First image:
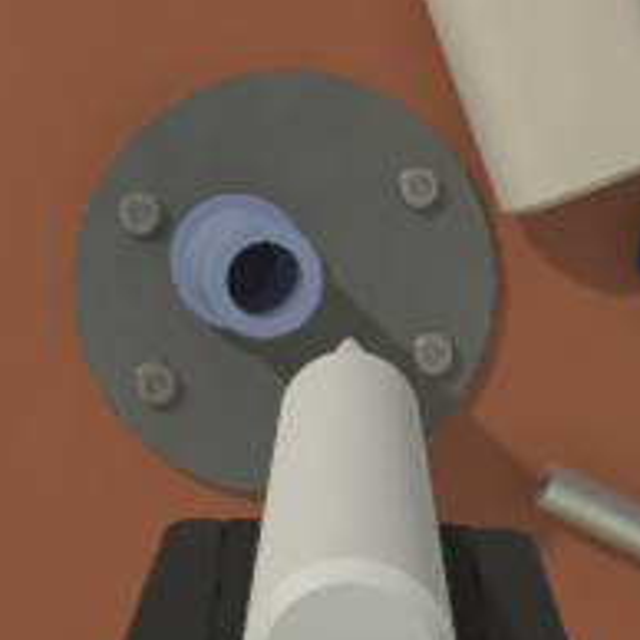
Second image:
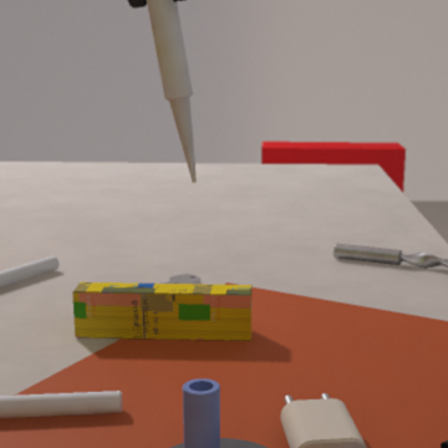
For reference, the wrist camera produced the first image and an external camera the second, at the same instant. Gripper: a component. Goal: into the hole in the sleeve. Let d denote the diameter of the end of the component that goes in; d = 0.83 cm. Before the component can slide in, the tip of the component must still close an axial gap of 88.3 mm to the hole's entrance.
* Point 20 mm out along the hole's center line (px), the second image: [200, 342]
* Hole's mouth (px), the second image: [201, 386]
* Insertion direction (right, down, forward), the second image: [-0.01, 0.96, 0.29]

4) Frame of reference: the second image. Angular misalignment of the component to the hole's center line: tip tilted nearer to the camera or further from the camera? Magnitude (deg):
Further, 0.7°
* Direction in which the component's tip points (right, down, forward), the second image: [0.15, 0.94, 0.31]
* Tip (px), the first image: [349, 347]
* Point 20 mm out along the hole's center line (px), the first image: [282, 292]

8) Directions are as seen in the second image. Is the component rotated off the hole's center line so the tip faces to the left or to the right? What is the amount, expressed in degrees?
Right, 9.3°

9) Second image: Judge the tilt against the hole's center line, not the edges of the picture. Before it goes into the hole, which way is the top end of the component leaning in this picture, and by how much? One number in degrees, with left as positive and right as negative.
9.3°
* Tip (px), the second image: [194, 182]
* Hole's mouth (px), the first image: [264, 280]
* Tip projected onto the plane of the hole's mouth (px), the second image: [197, 385]
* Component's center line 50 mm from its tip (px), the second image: [171, 54]
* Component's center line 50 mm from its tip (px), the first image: [349, 463]

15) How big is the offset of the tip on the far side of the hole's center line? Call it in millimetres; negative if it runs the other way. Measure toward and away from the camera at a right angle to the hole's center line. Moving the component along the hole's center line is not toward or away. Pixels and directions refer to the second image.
1
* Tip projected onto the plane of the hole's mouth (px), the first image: [250, 276]
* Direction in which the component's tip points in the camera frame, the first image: [0.03, -0.12, 0.99]

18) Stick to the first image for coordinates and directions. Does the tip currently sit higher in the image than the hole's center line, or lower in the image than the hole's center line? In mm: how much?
Higher, 1 mm
